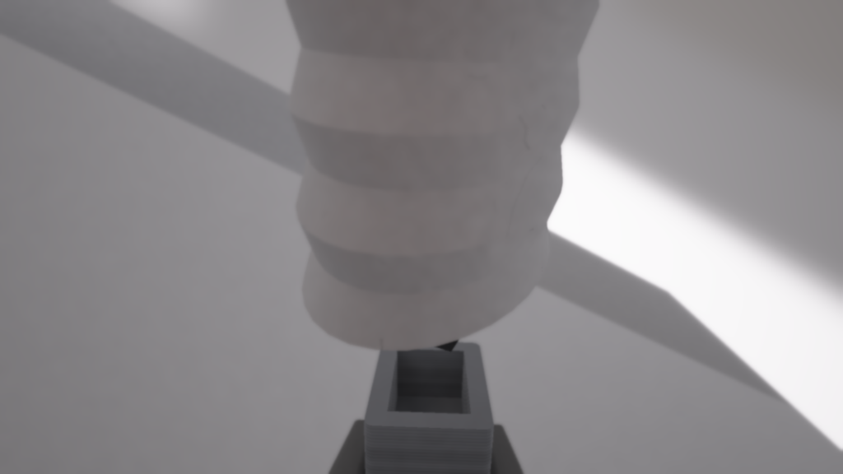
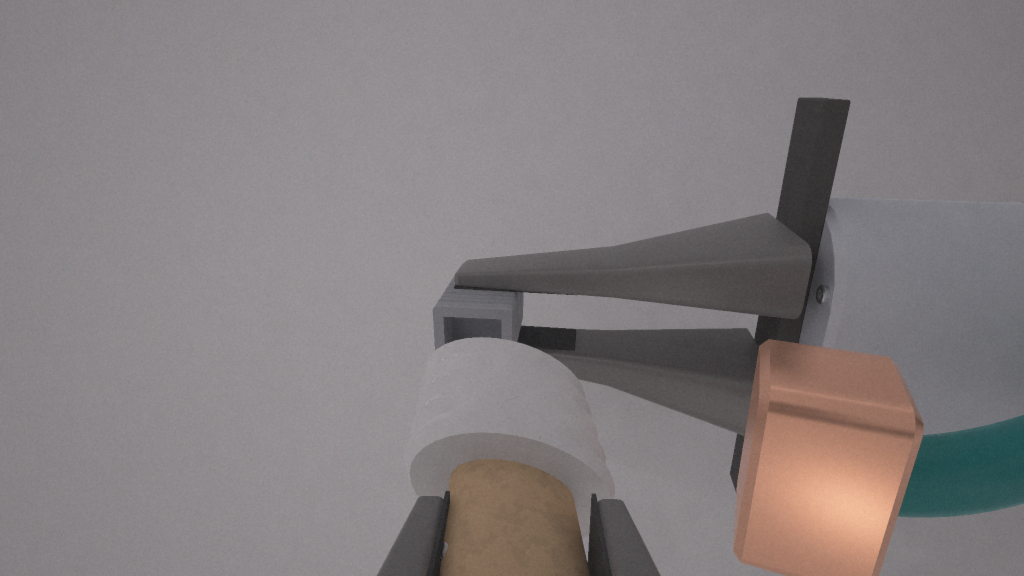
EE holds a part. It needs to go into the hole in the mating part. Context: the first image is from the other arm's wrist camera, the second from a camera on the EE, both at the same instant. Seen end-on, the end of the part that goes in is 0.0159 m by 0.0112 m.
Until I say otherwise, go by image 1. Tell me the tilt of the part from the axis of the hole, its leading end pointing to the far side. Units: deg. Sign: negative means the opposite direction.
9

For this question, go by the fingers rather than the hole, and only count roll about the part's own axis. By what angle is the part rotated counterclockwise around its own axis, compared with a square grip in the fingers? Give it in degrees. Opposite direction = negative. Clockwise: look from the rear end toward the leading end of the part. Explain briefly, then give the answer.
Across its leading end, its midline runs from (403, 303) to (467, 321)
Square in the fingers, that would run from (400, 310) to (468, 314)
So it's rolled about 20° clockwise
So: -20

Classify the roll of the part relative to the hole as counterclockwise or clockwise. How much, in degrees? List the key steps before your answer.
Across its leading end, its midline runs from (403, 303) to (467, 321)
Matched to the hole, that would run from (400, 310) to (468, 314)
So it's rolled about 20° clockwise
So: clockwise, 20°

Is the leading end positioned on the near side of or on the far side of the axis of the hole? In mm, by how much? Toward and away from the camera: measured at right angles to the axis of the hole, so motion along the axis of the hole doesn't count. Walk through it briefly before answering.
Image 1: leading end at (434, 312), hole at (429, 377)
Image 2: leading end at (505, 368), hole at (472, 336)
Let g be the gap along the axis, d the offset away from image 1's camera, and s the offset to the right in image 1
s ≈ 0.4 mm
In image 1 it looks 7.4 mm out along the axis: 0.82 g + 0.57 d = 7.4
In image 2 it looks 10.5 mm across the axis (right is positive): -0.93 d - 0.37 s = 10.5
Solving: g = 17.0 mm, d = -11.4 mm
So: near side, 11.4 mm

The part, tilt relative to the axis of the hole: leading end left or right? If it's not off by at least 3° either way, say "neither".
neither

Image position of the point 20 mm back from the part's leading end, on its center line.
(447, 148)

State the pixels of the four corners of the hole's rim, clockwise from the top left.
(397, 348), (464, 350), (470, 414), (387, 411)

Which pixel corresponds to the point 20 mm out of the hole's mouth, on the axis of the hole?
(433, 256)

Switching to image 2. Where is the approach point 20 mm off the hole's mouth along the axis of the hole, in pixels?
(457, 373)

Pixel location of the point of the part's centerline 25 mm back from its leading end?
(508, 425)

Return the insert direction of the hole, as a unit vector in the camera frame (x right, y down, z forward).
[0.11, -0.36, 0.93]

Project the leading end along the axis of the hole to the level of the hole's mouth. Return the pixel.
(513, 337)

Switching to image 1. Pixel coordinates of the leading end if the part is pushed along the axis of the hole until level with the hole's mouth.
(431, 429)

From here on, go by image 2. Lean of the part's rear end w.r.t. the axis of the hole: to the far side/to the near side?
near side

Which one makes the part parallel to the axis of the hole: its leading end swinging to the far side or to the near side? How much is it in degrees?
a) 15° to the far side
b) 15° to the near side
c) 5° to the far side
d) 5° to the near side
d

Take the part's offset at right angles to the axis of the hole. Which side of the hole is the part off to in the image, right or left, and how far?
Right, 10.8 mm

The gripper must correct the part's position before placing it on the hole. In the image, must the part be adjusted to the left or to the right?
To the left
